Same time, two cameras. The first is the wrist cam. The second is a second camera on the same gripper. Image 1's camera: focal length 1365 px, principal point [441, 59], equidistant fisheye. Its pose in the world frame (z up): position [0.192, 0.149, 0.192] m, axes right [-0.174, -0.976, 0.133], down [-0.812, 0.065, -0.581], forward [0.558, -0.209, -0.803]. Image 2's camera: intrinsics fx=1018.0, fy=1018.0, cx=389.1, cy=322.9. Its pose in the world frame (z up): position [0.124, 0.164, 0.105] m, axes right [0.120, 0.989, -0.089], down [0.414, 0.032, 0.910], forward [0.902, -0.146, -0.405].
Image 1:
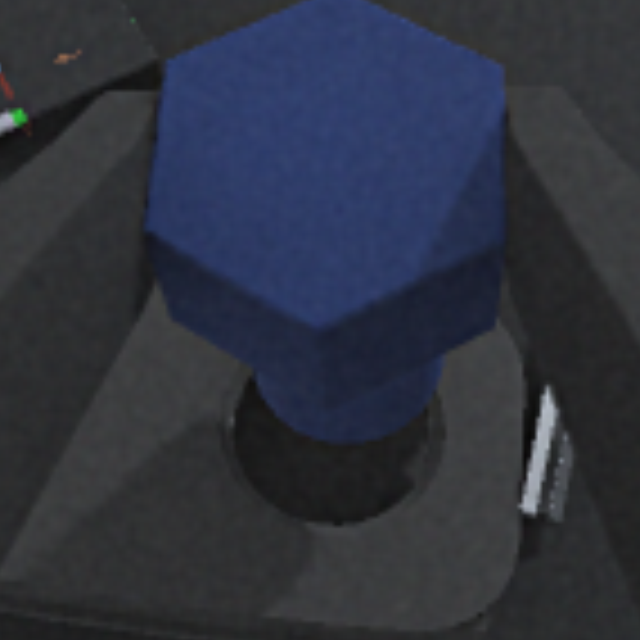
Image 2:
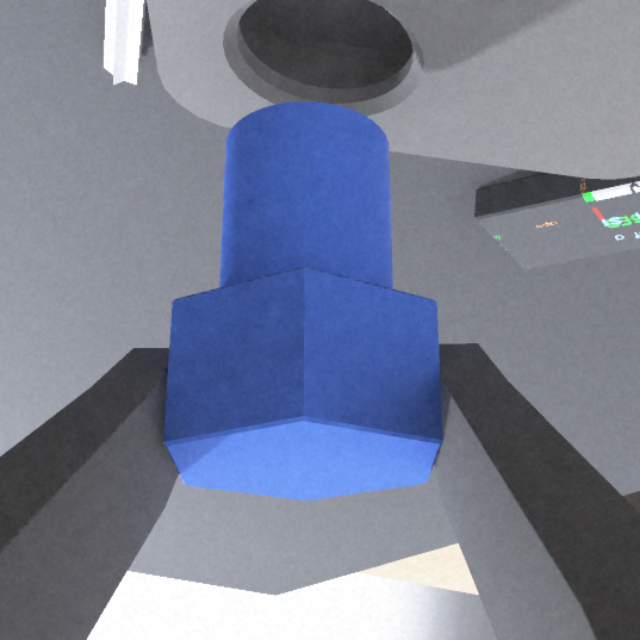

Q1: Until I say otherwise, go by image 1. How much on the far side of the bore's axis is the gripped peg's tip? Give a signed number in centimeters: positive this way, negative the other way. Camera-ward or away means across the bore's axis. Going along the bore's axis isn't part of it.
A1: +0.59
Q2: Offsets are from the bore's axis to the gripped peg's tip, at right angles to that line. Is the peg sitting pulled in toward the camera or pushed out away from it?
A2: Pushed out away from the camera, 5.9 mm.
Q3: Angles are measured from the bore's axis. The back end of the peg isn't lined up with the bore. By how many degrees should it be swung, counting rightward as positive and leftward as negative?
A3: +7°
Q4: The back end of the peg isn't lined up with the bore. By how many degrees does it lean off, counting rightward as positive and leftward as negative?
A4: -7°
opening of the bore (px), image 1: [332, 425]
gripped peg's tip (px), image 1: [347, 353]
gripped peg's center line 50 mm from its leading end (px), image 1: [330, 174]
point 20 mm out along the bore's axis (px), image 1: [341, 376]
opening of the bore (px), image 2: [323, 58]
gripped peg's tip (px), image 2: [308, 149]
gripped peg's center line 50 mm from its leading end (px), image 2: [305, 426]
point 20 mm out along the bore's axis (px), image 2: [309, 155]
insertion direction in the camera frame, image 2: [0.09, -0.91, 0.41]
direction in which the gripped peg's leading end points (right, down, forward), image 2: [-0.03, -0.92, 0.39]
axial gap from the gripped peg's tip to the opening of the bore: 1.51 cm
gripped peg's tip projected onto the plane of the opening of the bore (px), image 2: [318, 79]
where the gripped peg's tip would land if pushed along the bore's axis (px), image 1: [340, 391]
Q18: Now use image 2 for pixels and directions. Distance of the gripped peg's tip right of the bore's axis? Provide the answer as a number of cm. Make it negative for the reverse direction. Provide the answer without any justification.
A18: -0.04
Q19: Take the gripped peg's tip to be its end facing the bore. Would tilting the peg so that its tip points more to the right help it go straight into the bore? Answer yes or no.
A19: yes
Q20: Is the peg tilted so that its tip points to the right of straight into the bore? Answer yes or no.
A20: no
